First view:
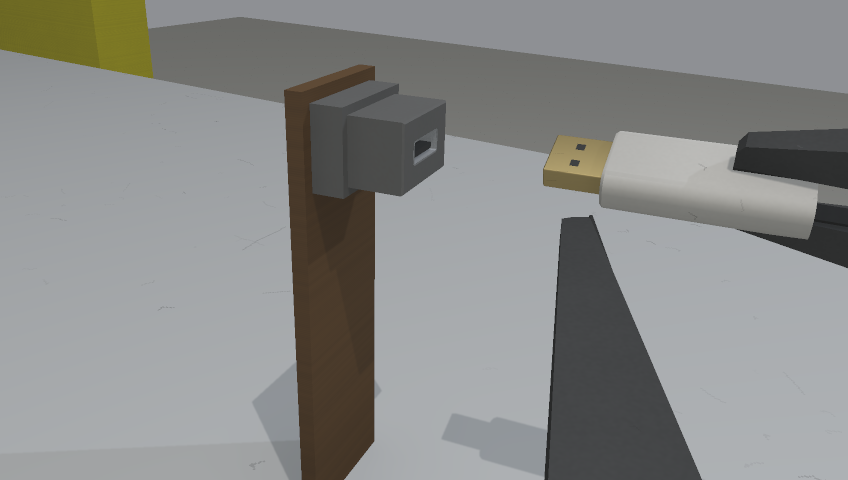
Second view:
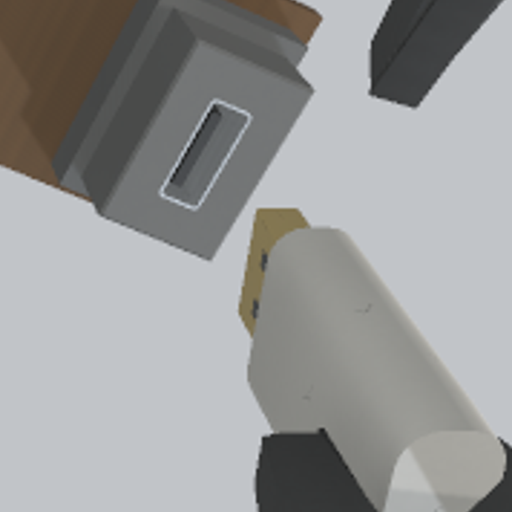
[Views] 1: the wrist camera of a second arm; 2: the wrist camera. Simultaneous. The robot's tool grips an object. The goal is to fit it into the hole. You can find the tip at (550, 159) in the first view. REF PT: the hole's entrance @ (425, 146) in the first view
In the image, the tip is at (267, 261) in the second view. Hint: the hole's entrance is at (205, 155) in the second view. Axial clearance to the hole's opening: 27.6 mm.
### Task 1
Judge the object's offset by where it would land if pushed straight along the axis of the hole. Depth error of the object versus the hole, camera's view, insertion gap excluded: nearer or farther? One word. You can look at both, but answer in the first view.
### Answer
farther

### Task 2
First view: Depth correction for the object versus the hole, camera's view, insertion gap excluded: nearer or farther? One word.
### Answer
nearer

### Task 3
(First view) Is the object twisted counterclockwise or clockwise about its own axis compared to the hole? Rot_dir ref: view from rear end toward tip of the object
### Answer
Counterclockwise

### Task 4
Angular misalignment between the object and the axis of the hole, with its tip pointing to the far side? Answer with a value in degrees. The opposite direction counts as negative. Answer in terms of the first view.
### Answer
0
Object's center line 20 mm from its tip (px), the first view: (649, 173)
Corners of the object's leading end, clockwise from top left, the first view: (557, 133), (557, 150), (542, 186), (542, 169)
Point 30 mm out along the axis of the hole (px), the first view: (560, 166)
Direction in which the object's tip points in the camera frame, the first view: [-0.93, -0.17, 0.34]
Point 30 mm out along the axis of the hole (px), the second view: (271, 260)
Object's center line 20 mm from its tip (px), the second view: (322, 351)
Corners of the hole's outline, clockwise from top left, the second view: (214, 101), (249, 116), (195, 207), (161, 193)
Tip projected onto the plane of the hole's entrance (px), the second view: (206, 165)
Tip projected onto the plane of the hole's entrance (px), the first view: (427, 141)
